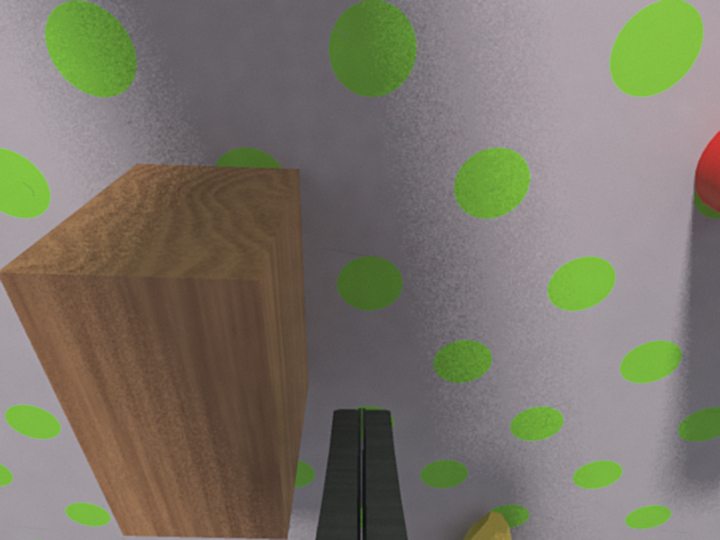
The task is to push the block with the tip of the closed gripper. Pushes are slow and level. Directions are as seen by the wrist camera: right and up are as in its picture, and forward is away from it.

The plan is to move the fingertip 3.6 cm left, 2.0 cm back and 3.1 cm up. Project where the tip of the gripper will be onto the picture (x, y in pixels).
(193, 299)

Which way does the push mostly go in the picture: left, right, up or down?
left

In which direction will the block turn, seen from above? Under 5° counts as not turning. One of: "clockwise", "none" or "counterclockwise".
counterclockwise

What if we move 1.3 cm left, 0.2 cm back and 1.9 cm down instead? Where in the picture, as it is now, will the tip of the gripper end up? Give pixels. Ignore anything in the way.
(311, 491)

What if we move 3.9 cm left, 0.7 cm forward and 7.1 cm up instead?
(222, 151)
